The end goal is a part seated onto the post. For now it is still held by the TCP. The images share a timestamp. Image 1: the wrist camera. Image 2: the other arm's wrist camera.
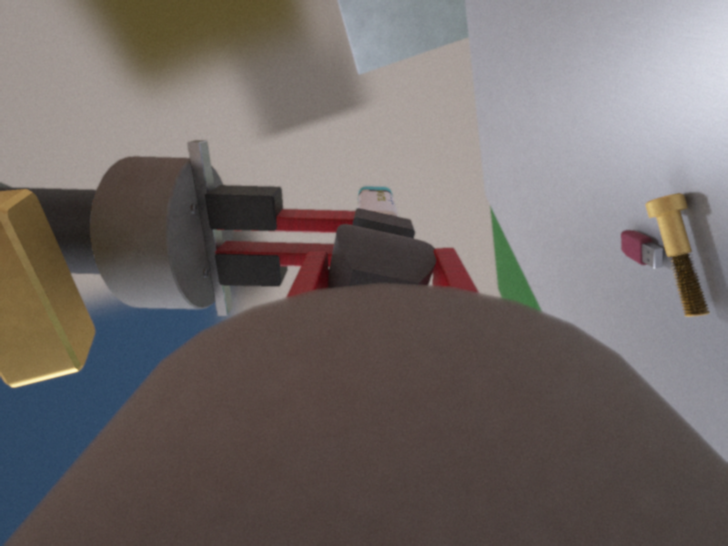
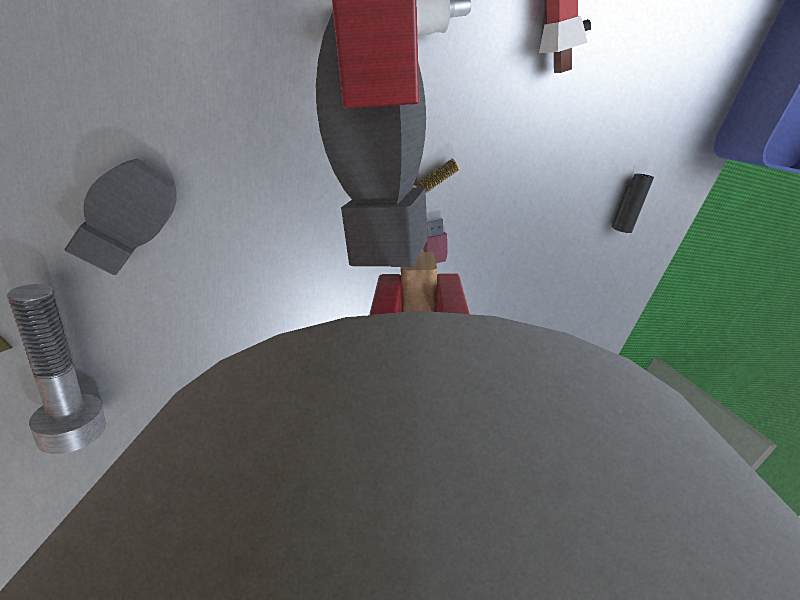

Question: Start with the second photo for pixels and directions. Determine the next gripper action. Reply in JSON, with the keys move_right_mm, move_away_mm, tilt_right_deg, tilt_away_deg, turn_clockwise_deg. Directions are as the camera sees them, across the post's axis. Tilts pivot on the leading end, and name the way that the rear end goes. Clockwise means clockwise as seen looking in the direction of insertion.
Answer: {"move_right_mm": 8.9, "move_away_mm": 0.3, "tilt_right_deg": 3, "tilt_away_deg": 1, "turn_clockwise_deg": -10}
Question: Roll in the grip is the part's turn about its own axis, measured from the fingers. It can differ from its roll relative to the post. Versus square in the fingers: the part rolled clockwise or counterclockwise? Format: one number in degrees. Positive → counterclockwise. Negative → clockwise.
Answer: -15
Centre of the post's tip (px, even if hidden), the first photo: (379, 248)
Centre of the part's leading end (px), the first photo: (379, 233)
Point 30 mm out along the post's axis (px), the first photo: (381, 275)
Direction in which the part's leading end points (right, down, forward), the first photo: [0.03, -0.40, 0.92]
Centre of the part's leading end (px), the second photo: (391, 251)
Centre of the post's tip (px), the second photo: (418, 260)
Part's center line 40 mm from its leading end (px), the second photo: (378, 114)
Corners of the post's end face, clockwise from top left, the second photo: (402, 252), (434, 251), (437, 269), (400, 270)
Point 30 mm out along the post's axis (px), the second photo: (417, 163)
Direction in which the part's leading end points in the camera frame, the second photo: [0.07, 0.89, 0.44]
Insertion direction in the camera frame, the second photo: [0.03, 0.91, 0.42]
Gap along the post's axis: 3.4 mm
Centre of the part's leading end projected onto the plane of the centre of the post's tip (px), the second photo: (391, 261)
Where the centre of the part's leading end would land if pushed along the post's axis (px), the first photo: (379, 231)
